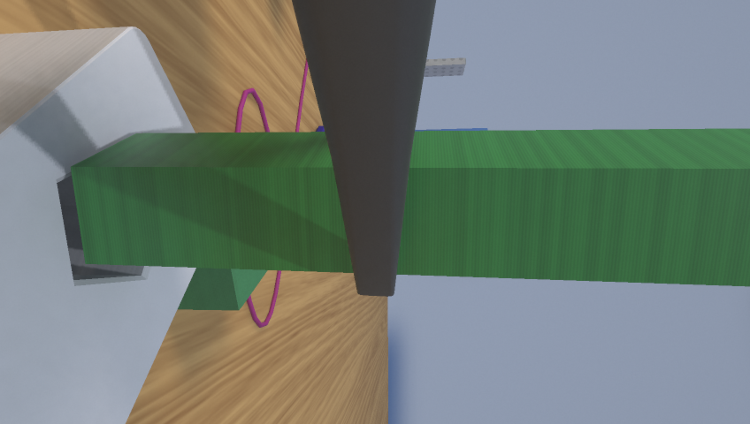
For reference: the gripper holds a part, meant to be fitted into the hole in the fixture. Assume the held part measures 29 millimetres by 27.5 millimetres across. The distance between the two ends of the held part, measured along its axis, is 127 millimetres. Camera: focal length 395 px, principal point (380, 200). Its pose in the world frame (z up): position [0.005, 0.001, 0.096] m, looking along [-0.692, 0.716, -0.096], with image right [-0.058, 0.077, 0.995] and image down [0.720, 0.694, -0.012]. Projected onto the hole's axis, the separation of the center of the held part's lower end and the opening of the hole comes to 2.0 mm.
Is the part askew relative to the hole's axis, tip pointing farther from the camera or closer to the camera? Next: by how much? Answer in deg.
farther, 1°

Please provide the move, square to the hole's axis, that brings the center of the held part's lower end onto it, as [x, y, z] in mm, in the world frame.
[2.0, 2.3, 0.0]

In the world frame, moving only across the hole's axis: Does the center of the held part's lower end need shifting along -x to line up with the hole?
no

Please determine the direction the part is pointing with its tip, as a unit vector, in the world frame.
[-0.03, 0.00, -1.00]

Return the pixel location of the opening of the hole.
(121, 217)

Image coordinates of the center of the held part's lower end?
(128, 203)

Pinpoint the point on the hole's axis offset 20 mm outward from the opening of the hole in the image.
(211, 216)

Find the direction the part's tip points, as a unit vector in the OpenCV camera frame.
[-0.99, -0.01, 0.12]

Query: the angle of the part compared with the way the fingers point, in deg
86°

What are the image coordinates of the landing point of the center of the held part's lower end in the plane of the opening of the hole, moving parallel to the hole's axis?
(120, 203)

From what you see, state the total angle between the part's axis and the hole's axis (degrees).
2°
